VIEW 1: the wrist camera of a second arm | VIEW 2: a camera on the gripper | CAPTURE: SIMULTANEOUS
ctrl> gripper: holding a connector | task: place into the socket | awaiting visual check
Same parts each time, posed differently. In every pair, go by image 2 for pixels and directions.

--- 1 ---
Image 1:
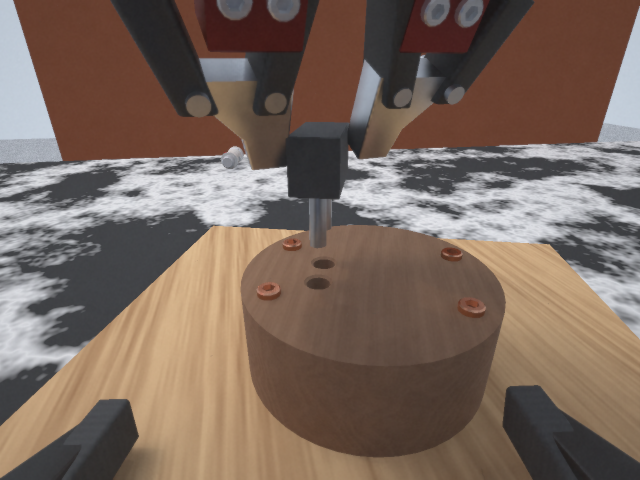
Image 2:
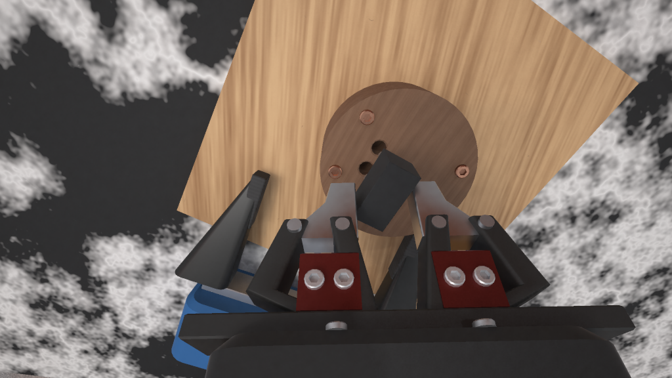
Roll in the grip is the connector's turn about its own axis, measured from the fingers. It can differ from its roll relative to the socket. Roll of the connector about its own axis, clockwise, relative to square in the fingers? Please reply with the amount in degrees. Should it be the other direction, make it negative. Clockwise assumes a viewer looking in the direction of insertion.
30
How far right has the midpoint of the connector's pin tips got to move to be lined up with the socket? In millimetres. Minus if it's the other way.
-0.3
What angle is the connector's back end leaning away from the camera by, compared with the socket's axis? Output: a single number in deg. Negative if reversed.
0
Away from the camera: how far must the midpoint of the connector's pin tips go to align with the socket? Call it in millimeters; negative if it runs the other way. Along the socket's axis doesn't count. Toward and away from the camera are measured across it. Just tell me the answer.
0.2
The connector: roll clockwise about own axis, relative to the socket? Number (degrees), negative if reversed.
0
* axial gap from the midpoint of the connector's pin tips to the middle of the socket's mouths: 12.2 mm

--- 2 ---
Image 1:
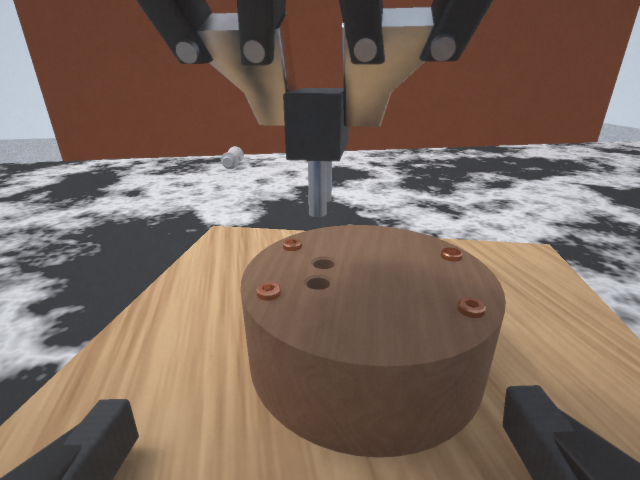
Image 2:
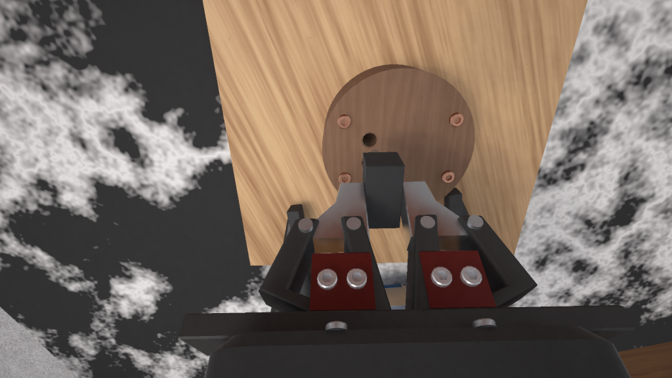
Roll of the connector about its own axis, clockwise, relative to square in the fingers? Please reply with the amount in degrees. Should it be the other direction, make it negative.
0
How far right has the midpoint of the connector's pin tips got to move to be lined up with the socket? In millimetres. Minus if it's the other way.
0.0
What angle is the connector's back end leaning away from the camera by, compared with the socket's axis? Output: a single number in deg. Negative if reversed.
0
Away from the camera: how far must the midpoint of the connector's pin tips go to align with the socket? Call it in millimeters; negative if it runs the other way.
0.0
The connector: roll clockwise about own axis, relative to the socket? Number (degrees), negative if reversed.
0
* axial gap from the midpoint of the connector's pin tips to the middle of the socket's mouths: 21.6 mm

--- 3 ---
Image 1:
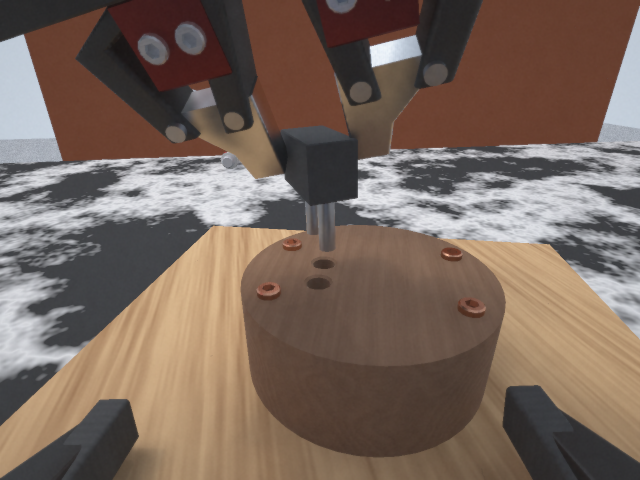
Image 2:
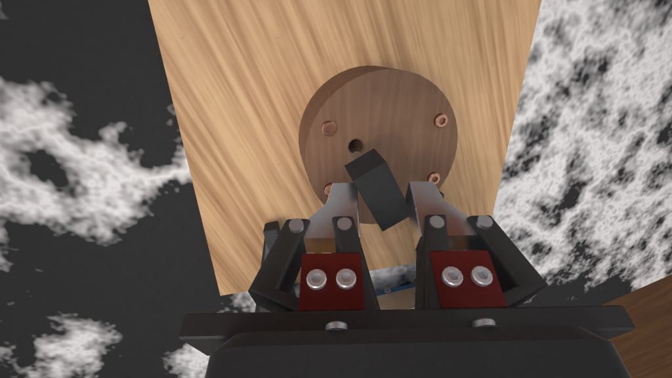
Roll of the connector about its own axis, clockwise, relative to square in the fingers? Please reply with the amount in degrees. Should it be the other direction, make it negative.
-28
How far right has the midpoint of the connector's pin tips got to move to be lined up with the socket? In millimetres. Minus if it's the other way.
0.1
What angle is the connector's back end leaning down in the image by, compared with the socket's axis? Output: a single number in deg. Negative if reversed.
1
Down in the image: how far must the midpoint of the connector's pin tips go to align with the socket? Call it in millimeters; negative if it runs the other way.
0.0
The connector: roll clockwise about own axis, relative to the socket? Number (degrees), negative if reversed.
-28
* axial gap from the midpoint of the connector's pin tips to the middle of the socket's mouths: 11.1 mm

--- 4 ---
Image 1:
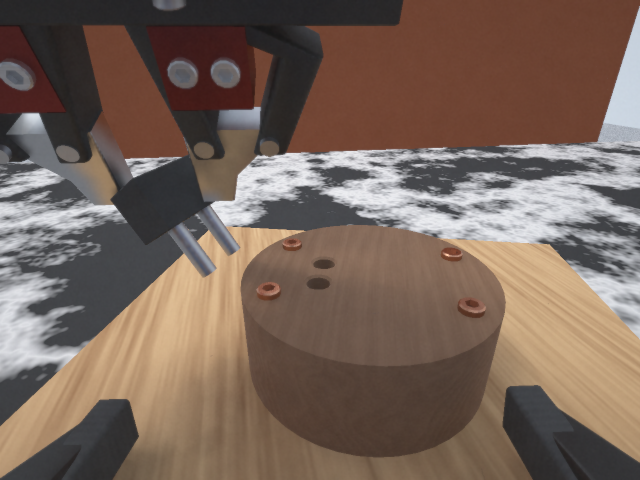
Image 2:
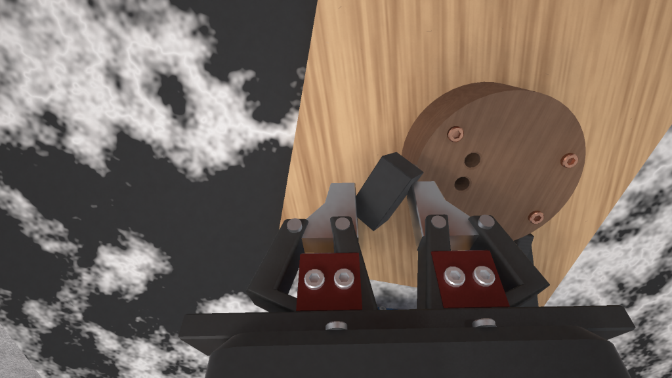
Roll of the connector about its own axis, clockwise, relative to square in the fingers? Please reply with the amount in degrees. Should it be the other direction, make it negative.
33
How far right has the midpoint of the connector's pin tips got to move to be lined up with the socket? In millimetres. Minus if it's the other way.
29.6
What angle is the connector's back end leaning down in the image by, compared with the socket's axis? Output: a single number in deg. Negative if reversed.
-10
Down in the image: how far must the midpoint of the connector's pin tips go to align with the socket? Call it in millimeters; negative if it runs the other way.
-1.0
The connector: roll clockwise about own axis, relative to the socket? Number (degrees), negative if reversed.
16
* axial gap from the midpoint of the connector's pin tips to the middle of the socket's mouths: 5.5 mm

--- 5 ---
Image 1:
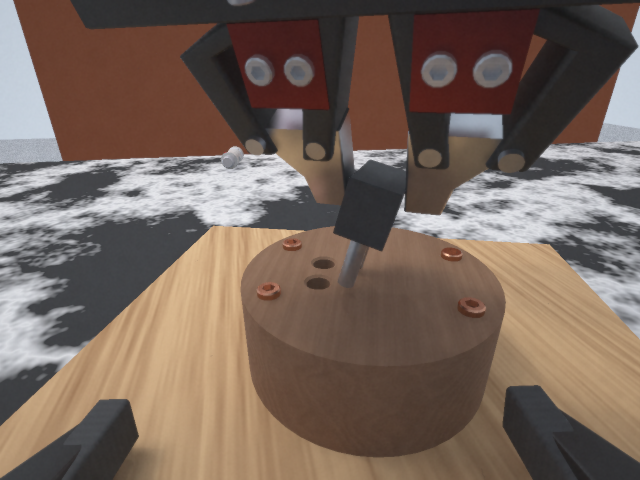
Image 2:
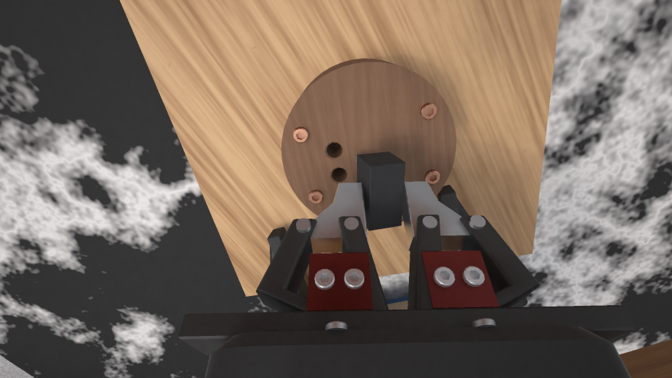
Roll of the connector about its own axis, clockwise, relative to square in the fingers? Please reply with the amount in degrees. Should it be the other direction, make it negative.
0
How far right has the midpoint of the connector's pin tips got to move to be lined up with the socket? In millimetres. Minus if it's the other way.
-9.8
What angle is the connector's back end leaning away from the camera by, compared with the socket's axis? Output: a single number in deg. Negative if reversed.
-1
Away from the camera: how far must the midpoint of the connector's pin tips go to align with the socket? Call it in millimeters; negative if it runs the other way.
-3.5
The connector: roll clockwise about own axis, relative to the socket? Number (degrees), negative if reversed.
10
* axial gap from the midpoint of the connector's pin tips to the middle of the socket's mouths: 2.6 mm
